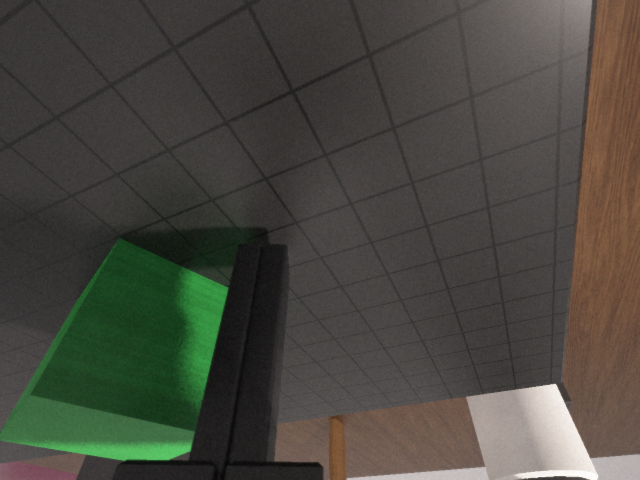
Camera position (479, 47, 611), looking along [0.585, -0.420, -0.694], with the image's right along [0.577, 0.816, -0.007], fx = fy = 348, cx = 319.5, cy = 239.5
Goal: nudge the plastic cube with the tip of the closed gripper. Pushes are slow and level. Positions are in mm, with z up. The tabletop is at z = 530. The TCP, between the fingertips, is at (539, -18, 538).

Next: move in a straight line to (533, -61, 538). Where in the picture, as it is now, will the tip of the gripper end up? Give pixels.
(166, 295)

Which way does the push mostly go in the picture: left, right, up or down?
left

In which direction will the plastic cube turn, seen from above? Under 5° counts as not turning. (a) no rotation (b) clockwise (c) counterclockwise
c
